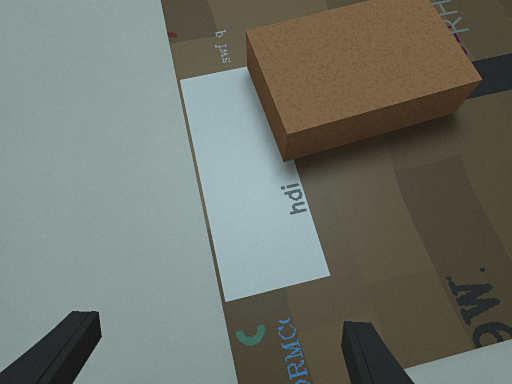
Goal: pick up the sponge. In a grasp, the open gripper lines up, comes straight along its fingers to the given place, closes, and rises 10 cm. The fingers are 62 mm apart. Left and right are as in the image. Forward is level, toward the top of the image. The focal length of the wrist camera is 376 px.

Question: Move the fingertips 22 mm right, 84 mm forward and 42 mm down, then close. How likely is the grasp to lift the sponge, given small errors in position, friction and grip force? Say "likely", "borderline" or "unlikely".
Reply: unlikely

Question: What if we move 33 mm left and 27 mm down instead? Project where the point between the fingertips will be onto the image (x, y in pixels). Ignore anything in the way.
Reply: [126, 331]

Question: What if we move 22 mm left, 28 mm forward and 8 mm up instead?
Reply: [139, 215]

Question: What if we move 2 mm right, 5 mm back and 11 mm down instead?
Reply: [230, 349]
